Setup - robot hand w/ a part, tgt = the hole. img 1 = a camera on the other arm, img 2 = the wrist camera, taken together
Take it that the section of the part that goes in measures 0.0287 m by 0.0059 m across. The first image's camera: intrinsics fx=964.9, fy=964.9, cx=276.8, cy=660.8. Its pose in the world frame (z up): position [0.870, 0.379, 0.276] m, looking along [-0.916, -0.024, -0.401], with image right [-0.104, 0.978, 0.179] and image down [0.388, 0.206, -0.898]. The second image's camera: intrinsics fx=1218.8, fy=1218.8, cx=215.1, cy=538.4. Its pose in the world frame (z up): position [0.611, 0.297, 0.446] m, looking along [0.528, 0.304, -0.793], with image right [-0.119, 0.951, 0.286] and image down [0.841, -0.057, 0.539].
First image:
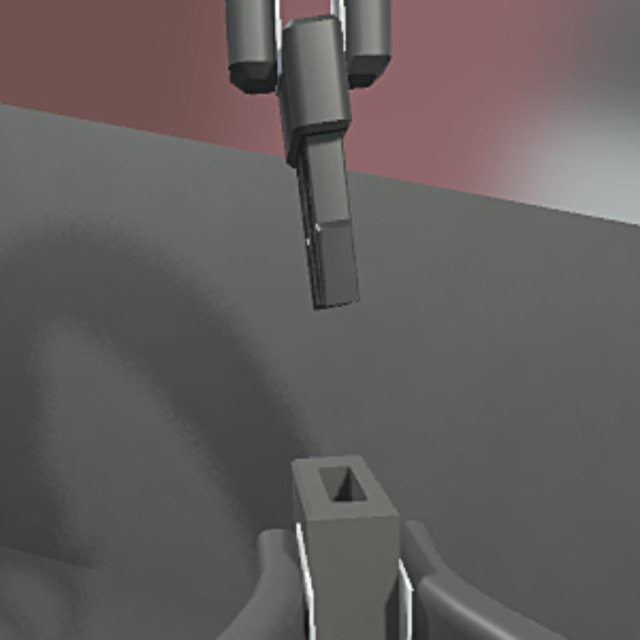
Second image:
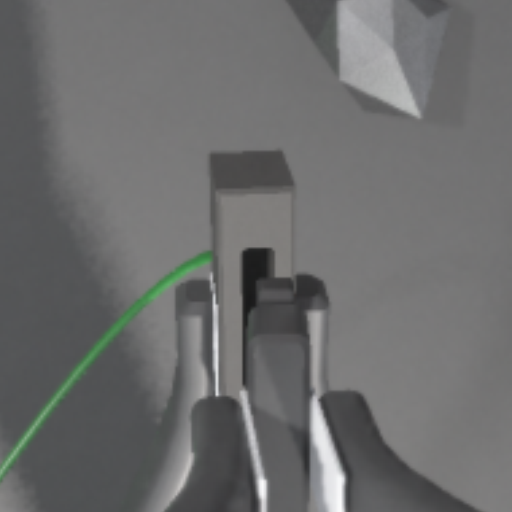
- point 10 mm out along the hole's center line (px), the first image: [339, 426]
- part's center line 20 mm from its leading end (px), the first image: [320, 178]
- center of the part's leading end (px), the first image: [335, 306]
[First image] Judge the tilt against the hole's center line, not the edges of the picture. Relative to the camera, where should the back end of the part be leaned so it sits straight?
Toward the camera
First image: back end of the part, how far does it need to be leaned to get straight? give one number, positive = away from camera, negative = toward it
-4°
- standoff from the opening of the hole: 29.3 mm
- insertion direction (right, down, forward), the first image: [0.05, 0.92, 0.39]
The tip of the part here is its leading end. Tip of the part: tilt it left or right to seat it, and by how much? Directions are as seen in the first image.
Left by 5°
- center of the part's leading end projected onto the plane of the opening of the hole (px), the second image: [260, 289]
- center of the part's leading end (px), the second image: [275, 352]
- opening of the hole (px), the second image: [258, 320]
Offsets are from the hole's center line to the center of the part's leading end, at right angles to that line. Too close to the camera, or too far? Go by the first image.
Too far.
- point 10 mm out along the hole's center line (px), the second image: [263, 341]
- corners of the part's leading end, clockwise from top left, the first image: [313, 310], [324, 306], [360, 300], [344, 306]
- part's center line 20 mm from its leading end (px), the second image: [277, 395]
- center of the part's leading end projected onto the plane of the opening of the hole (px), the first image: [339, 475]
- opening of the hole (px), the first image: [341, 483]
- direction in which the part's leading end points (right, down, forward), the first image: [0.14, 0.94, 0.32]
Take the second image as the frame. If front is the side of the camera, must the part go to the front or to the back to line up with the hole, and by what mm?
To the back, 6.2 mm.
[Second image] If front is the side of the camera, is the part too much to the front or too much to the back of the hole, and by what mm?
Too much to the front, 6.2 mm.
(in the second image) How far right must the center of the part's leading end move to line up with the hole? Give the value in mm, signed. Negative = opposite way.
-1.8
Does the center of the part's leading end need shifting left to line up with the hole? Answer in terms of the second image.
yes
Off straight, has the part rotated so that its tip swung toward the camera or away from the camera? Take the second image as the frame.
Away from the camera
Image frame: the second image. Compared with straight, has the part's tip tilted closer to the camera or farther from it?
Farther from the camera.
